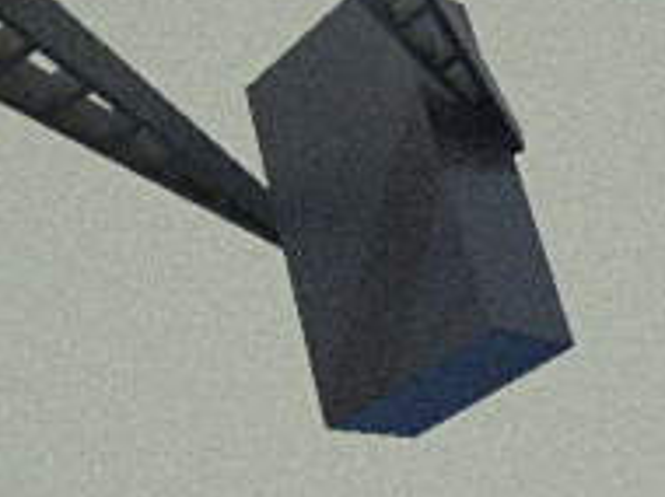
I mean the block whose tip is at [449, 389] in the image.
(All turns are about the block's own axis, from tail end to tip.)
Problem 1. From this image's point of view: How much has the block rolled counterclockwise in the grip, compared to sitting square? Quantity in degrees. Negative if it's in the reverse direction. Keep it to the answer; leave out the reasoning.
10.5

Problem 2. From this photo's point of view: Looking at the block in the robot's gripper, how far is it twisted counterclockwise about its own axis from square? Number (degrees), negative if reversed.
10.5
